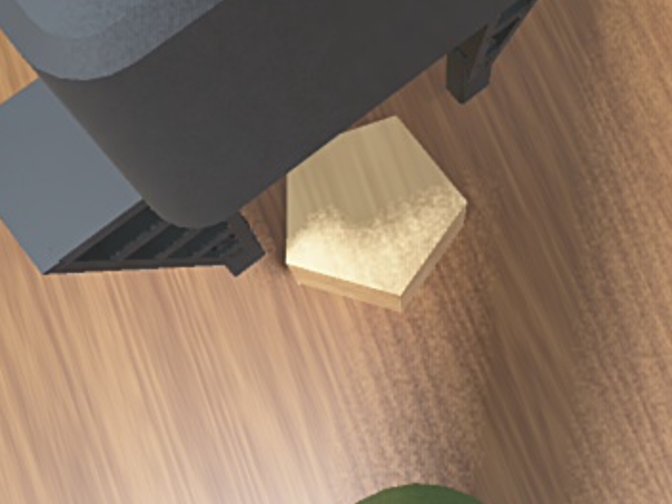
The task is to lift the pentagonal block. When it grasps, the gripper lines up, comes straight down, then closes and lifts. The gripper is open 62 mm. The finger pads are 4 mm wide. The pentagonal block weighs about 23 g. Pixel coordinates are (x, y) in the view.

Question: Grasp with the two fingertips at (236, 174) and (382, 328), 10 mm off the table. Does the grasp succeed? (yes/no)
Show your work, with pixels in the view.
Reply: Way in: clear.
The fingers overlap it by 12 mm from their tips.
They only catch its edge, so the first finger pushes it aside.
Answer: no
